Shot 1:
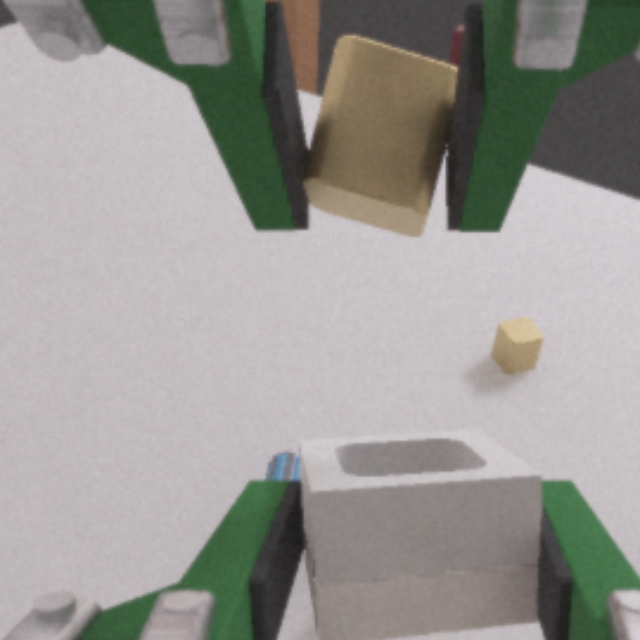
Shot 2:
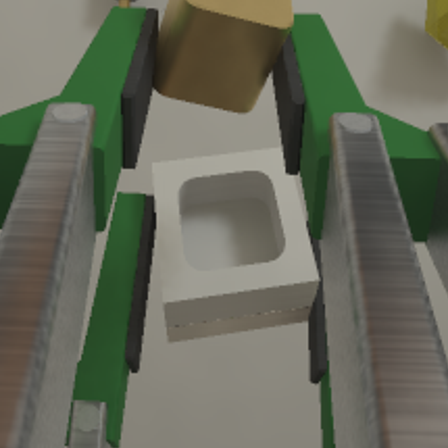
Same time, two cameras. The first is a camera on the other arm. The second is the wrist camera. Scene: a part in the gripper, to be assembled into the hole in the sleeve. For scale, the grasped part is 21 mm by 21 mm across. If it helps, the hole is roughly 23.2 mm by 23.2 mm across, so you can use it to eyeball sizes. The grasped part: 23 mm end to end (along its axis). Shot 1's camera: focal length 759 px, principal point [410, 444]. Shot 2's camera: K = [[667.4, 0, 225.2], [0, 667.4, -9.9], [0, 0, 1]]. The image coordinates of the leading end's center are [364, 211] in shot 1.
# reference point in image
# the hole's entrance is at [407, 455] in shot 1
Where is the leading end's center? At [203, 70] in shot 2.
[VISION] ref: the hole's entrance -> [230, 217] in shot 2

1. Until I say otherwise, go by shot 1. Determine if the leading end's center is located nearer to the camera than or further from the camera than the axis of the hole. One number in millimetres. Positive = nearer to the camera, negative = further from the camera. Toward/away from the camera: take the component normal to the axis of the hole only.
-11
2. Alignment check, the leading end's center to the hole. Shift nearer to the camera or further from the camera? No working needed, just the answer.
Nearer
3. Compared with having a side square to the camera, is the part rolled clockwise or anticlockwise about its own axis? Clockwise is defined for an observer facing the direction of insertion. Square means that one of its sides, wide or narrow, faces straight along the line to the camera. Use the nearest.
Clockwise
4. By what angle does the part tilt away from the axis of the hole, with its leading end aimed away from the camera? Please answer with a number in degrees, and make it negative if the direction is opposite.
-9
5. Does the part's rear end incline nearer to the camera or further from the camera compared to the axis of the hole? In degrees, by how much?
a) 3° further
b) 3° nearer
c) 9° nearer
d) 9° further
d
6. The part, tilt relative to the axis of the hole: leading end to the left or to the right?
Left
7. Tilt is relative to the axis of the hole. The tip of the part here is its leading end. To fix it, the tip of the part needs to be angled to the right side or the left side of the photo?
It needs to be angled to the right side.
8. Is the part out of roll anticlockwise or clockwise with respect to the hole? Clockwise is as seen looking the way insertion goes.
Clockwise
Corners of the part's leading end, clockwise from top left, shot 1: [300, 177], [426, 214], [418, 239], [311, 208]
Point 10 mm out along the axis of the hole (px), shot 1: [406, 396]
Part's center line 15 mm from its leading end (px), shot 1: [388, 123]
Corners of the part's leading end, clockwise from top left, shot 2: [159, 28], [248, 49], [252, 116], [151, 94]
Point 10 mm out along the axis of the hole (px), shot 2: [230, 195]
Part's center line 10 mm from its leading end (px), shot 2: [218, 33]
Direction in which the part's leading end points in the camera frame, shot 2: [-0.30, 0.78, 0.55]
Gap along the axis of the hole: 40 mm
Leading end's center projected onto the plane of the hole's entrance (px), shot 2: [205, 174]
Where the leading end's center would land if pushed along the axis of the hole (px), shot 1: [371, 441]
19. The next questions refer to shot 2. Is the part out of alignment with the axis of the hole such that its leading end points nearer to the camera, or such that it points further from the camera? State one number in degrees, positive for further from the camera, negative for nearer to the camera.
-9
